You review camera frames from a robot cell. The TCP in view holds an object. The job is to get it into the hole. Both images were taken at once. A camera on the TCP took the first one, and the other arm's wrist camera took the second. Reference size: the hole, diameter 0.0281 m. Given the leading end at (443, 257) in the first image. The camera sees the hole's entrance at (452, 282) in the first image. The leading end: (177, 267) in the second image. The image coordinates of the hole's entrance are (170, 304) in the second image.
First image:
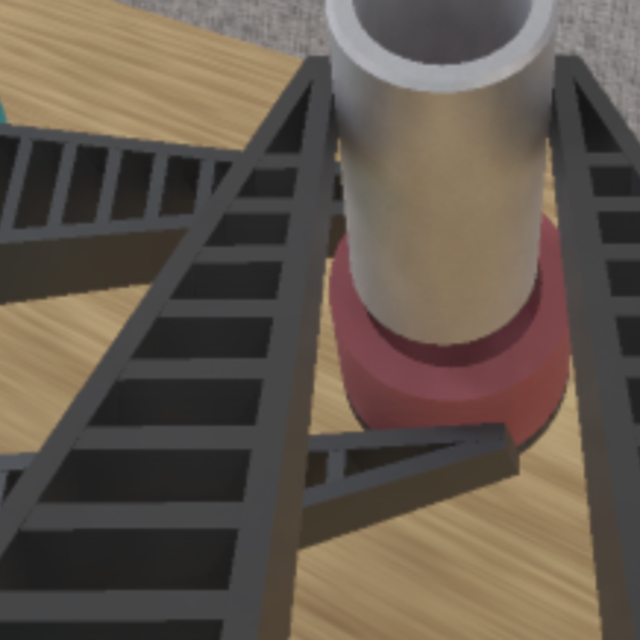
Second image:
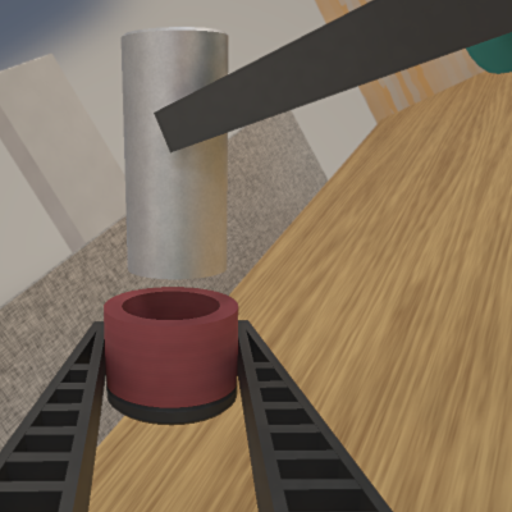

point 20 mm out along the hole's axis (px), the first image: (449, 214)
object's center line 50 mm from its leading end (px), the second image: (175, 82)
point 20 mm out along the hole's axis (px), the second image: (170, 235)
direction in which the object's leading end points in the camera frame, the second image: [0.02, 0.98, 0.22]
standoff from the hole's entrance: 11.0 mm
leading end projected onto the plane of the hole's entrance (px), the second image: (177, 305)
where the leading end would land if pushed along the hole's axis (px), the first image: (445, 293)

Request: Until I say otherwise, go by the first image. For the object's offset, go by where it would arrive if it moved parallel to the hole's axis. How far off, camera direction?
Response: 1.9 mm too close to the camera.

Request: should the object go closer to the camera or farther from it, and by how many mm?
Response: farther from the camera, 1.9 mm

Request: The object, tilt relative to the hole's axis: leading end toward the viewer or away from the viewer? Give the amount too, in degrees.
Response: toward, 0.1°

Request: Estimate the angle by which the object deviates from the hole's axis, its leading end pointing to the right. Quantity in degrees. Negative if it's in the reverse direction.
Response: -1.3

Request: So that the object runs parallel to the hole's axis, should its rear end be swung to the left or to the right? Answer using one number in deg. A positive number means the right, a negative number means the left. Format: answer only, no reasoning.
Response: -1.3

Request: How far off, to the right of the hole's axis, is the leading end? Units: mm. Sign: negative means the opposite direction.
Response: -1.0

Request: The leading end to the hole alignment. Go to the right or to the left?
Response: right

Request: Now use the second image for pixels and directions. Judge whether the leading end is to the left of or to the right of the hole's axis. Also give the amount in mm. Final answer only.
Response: right, 1.9 mm

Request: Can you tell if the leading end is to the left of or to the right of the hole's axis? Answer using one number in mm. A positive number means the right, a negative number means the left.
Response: 1.9
